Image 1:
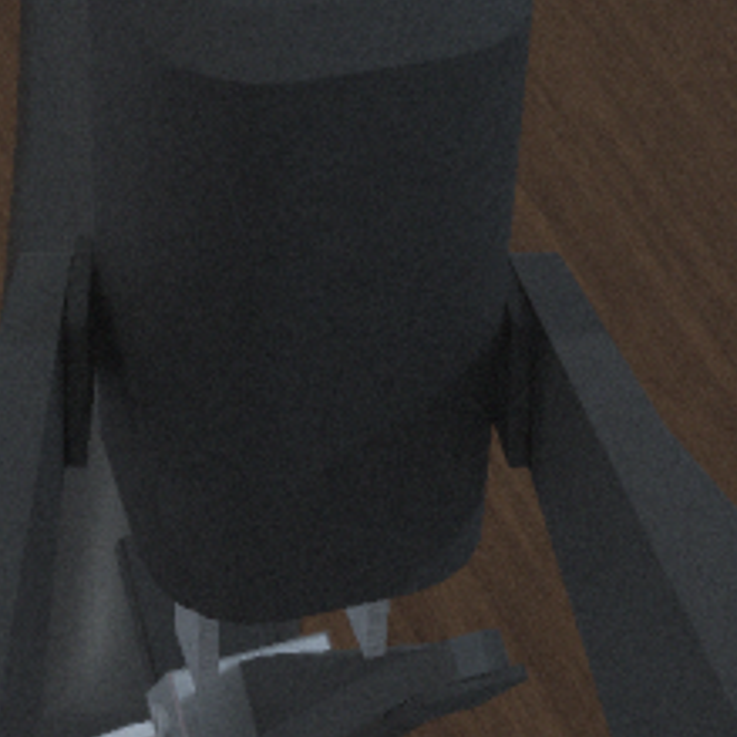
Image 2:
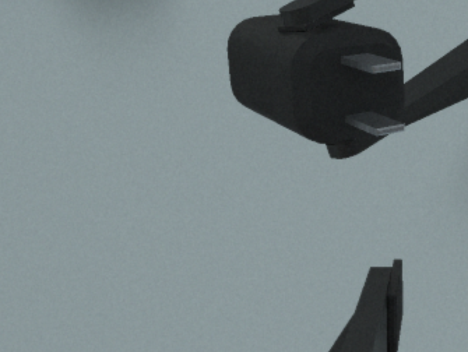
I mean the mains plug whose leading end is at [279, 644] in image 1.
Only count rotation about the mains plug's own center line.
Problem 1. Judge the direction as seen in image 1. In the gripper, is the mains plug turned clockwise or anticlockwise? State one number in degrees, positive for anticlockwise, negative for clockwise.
+15

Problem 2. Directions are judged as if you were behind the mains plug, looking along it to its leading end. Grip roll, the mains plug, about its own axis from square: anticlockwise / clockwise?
Anticlockwise

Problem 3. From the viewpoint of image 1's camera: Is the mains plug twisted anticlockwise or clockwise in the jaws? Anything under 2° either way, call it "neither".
Anticlockwise

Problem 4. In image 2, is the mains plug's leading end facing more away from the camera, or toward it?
Toward
